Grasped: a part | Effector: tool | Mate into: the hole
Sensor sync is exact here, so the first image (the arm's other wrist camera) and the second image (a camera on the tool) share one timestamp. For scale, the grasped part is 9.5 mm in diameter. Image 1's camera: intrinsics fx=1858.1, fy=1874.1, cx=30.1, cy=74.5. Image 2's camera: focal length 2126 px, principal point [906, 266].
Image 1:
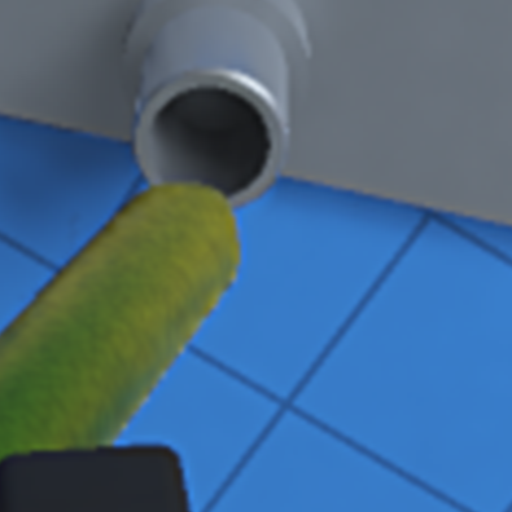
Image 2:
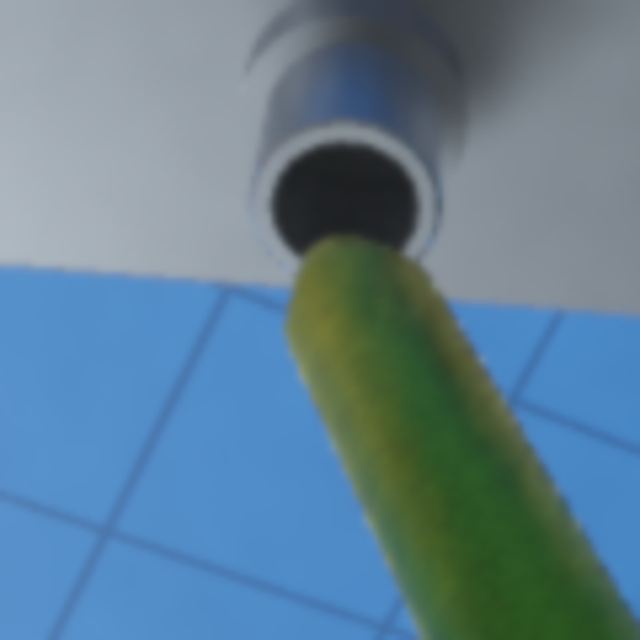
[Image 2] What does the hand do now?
Tilt the part's rear end 15 degrees to the left, pivoting on its tip. Move the part 0.09 cm away from the viewer. Then guide it straight in.

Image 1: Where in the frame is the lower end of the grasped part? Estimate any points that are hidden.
[199, 220]

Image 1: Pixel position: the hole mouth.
[208, 143]

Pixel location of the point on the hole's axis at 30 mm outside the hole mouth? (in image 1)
[195, 318]

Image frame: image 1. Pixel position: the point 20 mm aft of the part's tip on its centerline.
[111, 322]

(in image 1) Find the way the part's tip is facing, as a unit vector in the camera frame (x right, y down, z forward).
[0.37, -0.26, 0.89]

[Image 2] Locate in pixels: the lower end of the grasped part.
[341, 276]

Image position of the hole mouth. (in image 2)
[345, 207]

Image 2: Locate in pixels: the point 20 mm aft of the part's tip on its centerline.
[426, 436]

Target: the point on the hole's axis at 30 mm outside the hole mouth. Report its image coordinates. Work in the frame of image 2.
[326, 419]

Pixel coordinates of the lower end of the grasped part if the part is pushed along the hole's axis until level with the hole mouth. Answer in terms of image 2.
[348, 196]

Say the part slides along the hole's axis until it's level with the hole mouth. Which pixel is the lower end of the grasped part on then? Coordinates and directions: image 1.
[205, 153]
